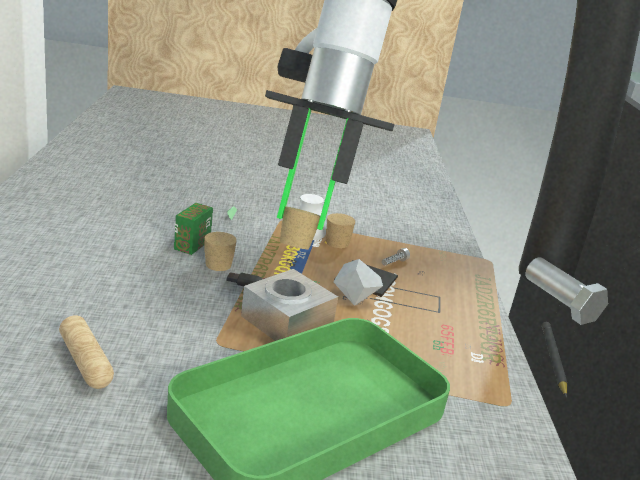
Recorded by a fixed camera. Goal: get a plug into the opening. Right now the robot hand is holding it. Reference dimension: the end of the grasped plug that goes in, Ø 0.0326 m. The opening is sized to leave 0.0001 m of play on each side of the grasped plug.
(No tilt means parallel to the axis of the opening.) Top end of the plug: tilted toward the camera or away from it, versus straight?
Away
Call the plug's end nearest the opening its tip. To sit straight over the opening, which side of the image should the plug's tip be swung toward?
Right
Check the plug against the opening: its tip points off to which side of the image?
Left
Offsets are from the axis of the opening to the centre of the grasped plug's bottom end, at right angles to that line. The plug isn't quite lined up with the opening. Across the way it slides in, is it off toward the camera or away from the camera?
toward
